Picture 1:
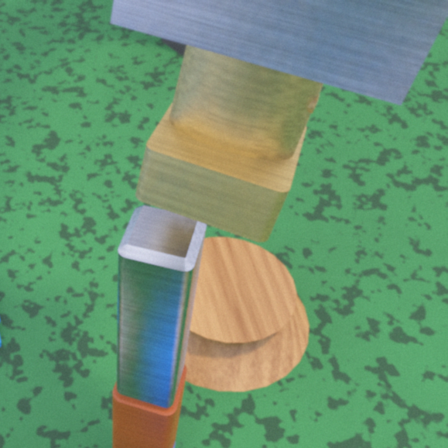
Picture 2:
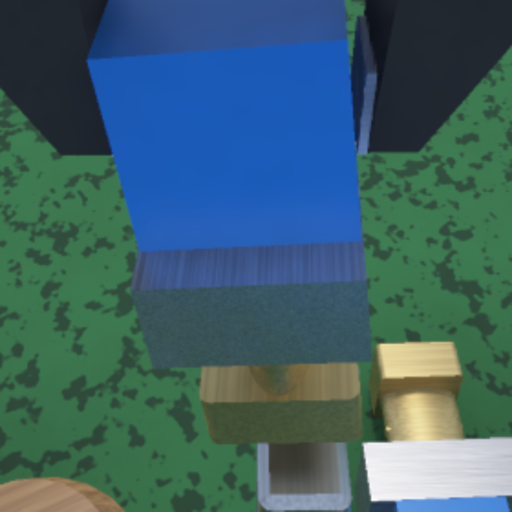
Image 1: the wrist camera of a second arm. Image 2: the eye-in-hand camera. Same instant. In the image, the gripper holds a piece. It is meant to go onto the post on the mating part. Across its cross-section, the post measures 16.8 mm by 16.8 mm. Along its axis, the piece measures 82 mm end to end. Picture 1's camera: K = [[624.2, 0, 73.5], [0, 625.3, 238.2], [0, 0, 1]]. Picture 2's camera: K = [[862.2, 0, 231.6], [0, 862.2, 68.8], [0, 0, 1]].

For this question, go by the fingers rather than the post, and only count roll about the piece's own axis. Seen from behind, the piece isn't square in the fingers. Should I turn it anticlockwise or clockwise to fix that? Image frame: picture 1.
anticlockwise
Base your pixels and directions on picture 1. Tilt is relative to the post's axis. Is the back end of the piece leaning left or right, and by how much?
Right, 8°
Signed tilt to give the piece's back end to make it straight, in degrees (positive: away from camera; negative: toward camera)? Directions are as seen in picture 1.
-6°
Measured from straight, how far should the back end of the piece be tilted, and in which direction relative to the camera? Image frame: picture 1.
6°, toward the camera
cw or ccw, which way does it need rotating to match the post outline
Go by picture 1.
ccw
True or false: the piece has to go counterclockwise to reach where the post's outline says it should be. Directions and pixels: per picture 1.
True.
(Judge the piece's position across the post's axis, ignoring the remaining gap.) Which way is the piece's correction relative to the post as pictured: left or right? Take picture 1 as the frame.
Left
